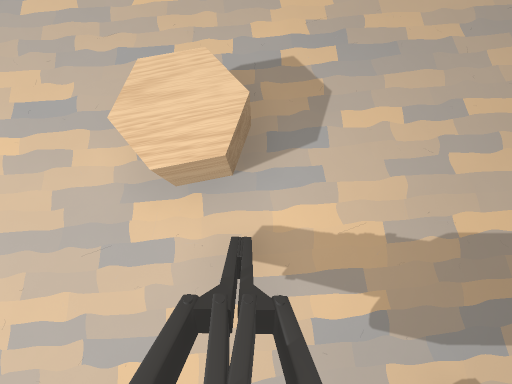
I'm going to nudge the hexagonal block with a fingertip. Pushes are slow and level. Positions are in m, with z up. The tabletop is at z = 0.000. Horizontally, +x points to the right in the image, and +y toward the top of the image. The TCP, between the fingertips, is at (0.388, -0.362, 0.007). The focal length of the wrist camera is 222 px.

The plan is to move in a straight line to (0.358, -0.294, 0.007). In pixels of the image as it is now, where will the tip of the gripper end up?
(202, 153)

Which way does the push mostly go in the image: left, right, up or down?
up

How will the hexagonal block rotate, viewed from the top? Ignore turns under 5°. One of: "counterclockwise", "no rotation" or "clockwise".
no rotation

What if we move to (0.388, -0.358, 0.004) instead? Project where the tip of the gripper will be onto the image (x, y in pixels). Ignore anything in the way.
(242, 240)
